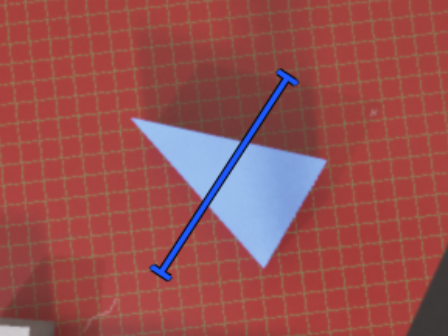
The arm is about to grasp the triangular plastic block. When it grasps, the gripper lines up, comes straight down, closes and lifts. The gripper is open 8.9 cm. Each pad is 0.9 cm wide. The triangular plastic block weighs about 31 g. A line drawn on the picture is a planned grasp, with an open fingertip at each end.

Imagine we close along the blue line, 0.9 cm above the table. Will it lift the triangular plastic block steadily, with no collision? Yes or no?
Yes
